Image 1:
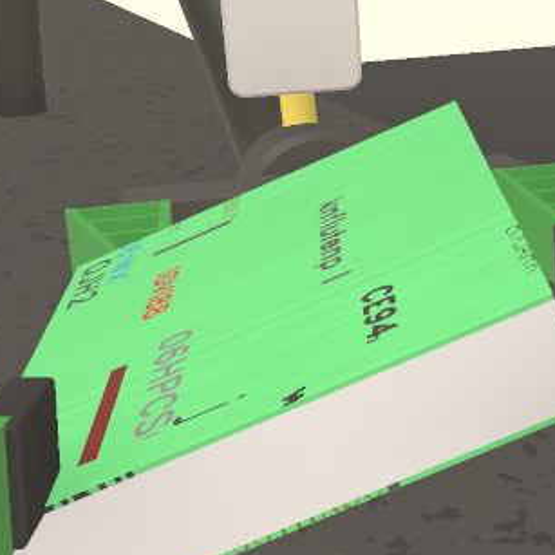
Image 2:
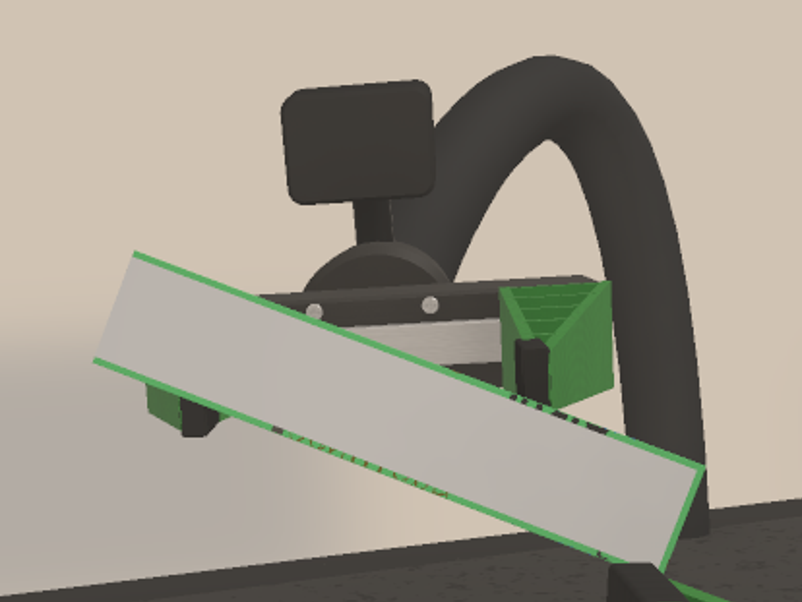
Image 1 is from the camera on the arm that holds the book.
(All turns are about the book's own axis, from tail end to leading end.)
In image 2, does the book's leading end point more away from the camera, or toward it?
Toward
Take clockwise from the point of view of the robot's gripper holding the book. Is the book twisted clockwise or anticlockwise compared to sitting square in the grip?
Anticlockwise
